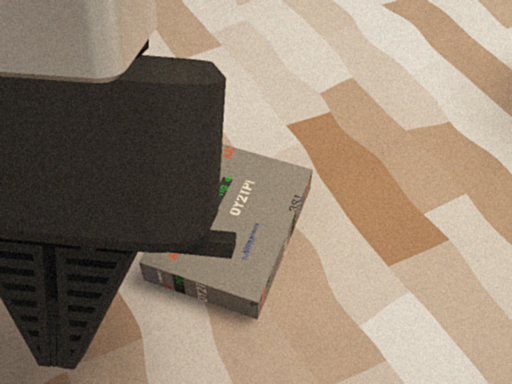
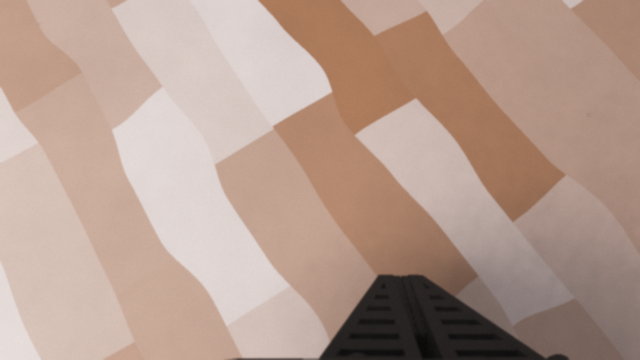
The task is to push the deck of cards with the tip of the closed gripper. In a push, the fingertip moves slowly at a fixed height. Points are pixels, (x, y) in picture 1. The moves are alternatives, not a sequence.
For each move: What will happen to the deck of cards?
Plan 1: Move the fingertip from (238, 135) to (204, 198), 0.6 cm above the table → It slides, and turns counterclockwise by about 20° (seen from above).
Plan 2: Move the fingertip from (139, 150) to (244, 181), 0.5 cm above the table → It slides, and turns clockwise by about 30° (seen from above).
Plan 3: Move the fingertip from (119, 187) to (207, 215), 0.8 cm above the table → It slides along with almost no turn.
